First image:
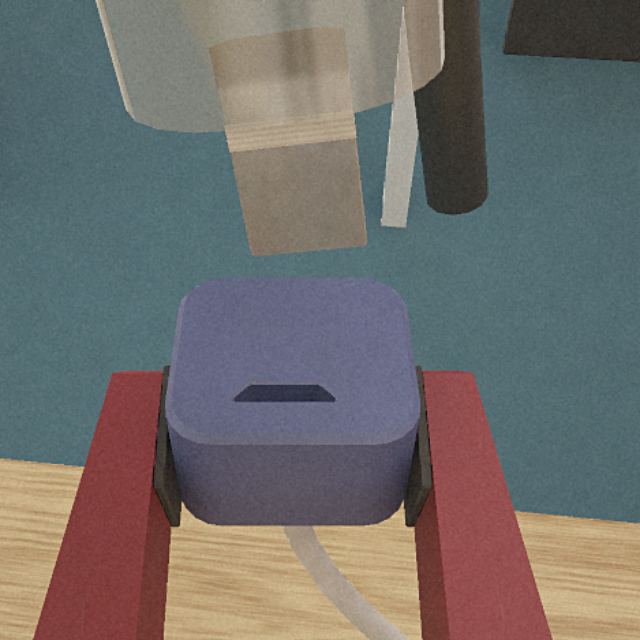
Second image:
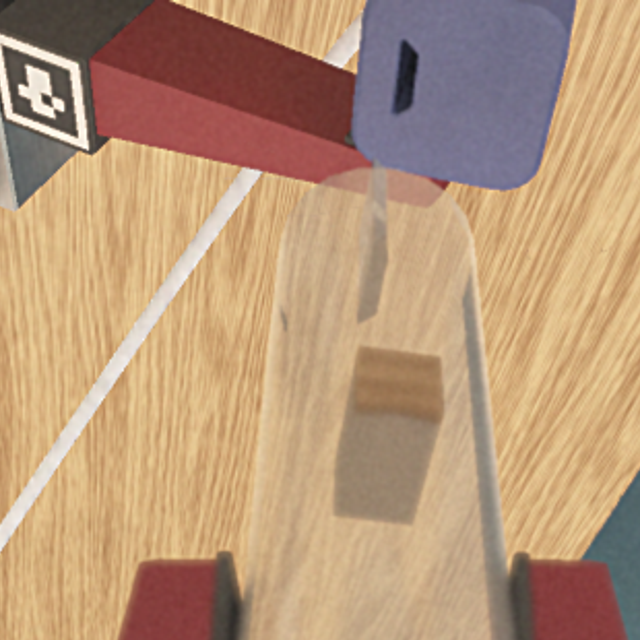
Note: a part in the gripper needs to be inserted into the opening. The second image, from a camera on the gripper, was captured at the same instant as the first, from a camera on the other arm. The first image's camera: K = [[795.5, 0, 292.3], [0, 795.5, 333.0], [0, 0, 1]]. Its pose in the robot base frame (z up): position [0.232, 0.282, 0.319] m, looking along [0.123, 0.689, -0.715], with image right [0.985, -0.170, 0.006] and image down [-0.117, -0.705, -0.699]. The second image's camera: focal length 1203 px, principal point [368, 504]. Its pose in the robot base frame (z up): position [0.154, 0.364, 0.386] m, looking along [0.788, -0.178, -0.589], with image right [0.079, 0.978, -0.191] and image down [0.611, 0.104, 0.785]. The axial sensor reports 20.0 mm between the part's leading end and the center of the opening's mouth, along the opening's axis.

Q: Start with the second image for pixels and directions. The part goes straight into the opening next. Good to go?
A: No. Swing the part's tail end 9° left and 10° farther from the camera, pivoting on its tip. Turn it 3° counterclockwise, as seen from its tail end. Shift the part 2.3 mm closer to the camera. Then guide it straight in.
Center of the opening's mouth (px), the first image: [284, 391]
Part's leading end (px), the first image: [309, 246]
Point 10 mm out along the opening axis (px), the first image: [283, 325]
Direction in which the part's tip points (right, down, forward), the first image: [0.15, 0.80, 0.58]
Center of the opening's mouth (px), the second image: [405, 80]
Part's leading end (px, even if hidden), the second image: [373, 195]
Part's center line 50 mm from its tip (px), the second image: [372, 495]
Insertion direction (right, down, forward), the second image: [0.19, -0.78, 0.59]
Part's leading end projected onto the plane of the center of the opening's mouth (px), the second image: [403, 97]
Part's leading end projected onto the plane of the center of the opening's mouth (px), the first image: [306, 392]
